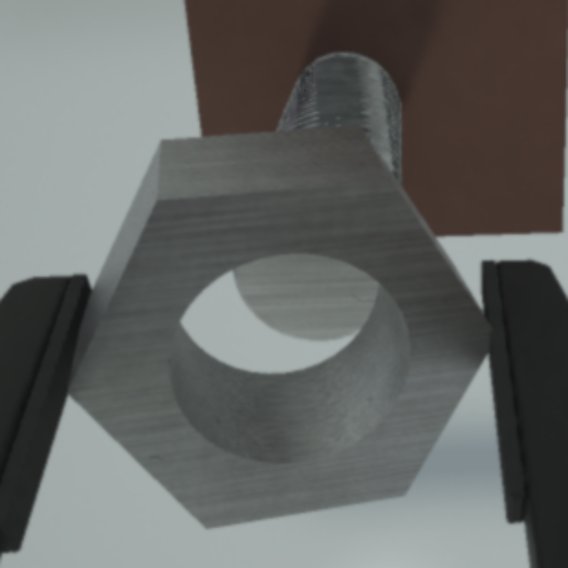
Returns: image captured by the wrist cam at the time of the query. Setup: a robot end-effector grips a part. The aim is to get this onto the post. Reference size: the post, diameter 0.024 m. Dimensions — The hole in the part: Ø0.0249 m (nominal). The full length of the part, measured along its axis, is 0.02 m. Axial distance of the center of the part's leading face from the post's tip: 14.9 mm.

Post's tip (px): (317, 270)
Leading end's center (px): (277, 284)
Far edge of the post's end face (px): (301, 338)
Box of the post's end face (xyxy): [236, 196, 395, 339]
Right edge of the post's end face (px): (393, 286)
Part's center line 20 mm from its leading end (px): (293, 361)
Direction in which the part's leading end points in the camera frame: [-0.28, -0.41, 0.87]
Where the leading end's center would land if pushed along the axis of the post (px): (289, 238)
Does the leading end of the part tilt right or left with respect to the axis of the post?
Left
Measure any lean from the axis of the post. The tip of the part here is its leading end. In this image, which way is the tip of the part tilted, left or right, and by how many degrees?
Left, 10 degrees
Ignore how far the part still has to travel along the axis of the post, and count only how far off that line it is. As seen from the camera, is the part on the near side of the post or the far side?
near
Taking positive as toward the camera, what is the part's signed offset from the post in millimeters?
+4 mm
